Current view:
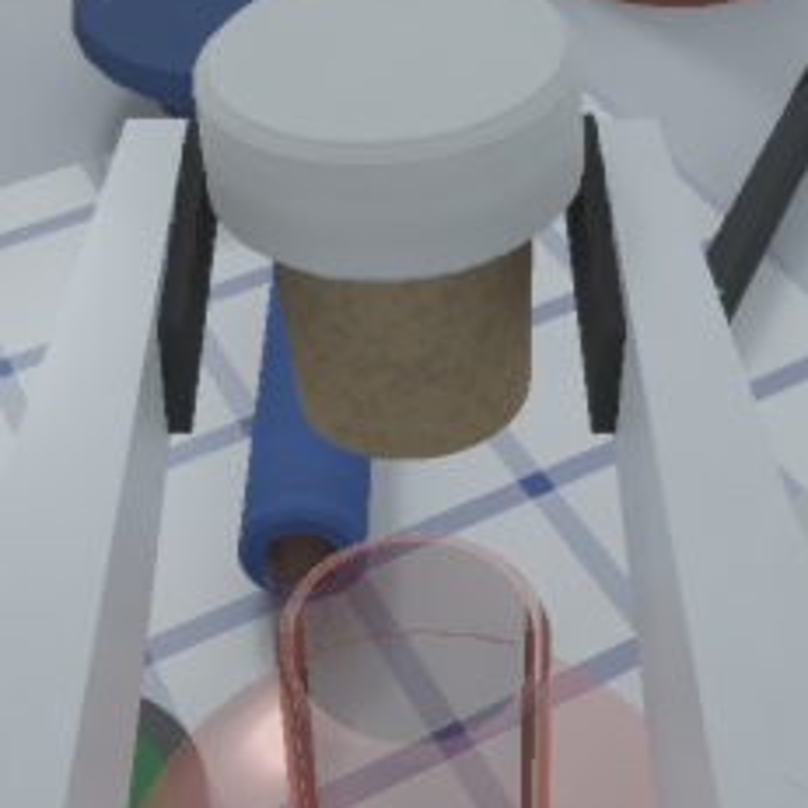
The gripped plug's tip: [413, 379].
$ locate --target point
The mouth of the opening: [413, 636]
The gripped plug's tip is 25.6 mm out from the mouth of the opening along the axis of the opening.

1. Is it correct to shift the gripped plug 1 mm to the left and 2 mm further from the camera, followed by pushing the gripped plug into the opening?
No. That move goes the wrong way. Swing the gripped plug's back end 2° to the right and 4° nearer to the camera, pivoting on its tip. Move the gripped plug 1 mm to the left and 2 mm nearer to the camera. Then slide it straight in.
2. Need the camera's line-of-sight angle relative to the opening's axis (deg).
39°
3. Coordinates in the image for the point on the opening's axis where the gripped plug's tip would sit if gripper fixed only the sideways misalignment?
[403, 398]
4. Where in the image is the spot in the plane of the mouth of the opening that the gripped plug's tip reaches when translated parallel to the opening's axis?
[422, 616]
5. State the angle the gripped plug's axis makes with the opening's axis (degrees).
5°
